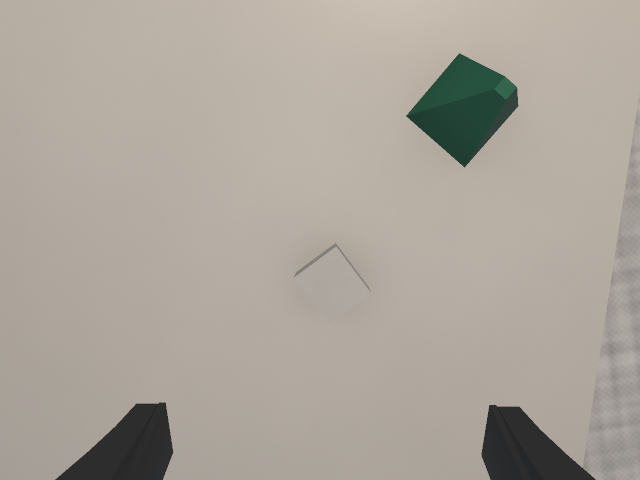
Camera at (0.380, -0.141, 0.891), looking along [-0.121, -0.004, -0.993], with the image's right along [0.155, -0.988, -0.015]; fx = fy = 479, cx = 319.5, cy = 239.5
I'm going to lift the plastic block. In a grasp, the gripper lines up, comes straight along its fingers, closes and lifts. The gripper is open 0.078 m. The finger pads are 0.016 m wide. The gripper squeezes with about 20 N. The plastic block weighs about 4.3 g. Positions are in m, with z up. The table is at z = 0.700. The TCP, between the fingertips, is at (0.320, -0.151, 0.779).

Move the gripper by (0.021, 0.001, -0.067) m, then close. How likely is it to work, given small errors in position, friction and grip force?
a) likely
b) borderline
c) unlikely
c
